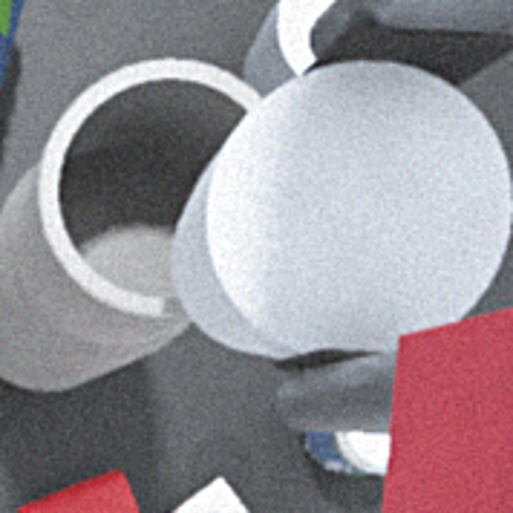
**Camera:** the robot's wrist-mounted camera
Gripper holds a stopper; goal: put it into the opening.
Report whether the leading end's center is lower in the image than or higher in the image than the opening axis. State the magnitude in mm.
lower, 10.4 mm

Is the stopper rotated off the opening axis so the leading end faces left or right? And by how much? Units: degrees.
right, 2°

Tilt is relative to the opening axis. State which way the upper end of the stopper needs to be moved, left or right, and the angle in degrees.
Right, 2 degrees

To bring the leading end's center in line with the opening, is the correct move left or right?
left

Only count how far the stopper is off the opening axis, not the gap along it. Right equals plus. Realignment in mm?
-12.1 mm

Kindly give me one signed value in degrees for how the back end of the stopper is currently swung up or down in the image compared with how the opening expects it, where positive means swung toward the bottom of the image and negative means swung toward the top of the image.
+2°

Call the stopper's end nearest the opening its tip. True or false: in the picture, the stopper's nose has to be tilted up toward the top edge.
False
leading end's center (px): [268, 256]
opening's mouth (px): [167, 188]
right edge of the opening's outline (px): [277, 187]
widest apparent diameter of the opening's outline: 223 px
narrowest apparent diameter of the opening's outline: 215 px
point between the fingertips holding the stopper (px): [363, 226]
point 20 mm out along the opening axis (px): [199, 155]
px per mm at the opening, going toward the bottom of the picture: 7.4
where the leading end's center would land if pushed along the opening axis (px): [255, 264]
